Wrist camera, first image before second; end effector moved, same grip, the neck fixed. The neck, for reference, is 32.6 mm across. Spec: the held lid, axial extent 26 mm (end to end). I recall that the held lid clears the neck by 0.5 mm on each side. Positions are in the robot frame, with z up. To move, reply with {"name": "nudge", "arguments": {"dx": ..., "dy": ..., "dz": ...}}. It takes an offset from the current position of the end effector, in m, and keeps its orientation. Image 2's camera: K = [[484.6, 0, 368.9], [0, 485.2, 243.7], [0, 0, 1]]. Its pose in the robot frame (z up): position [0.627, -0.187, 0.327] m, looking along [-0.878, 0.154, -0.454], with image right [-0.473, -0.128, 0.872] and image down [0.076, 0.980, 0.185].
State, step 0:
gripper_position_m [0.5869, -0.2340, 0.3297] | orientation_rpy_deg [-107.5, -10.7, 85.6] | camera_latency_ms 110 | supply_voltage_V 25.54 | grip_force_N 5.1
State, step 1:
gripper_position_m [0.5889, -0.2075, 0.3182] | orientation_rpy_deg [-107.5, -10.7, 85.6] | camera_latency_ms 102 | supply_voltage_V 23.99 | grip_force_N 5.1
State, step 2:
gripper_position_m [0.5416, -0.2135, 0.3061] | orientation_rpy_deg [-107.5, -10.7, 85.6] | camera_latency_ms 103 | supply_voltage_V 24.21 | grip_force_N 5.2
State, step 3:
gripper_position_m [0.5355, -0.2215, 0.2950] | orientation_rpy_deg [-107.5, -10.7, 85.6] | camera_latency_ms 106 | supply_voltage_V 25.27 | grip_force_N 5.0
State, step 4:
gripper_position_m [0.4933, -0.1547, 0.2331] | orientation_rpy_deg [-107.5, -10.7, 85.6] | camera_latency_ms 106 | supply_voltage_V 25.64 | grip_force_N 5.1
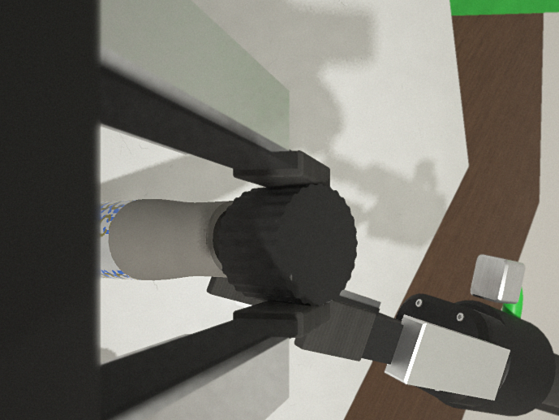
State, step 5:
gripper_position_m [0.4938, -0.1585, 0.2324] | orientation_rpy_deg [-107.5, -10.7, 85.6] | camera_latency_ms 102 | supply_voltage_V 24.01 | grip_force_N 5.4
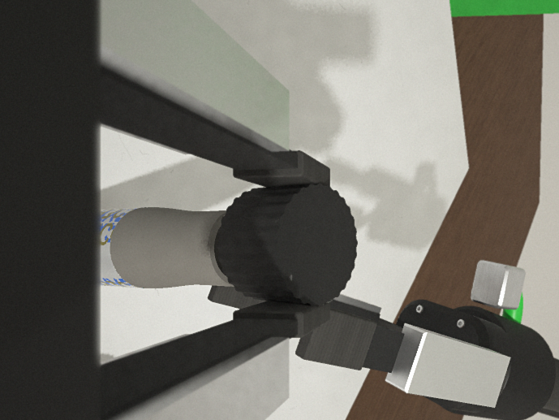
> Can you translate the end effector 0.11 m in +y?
{"name": "nudge", "arguments": {"dx": 0.0000, "dy": 0.1100, "dz": 0.0000}}
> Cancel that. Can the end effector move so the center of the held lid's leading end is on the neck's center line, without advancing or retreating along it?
{"name": "nudge", "arguments": {"dx": -0.0277, "dy": 0.0040, "dz": 0.0007}}
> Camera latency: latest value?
102 ms
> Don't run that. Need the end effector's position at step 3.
[0.5355, -0.2215, 0.2950]
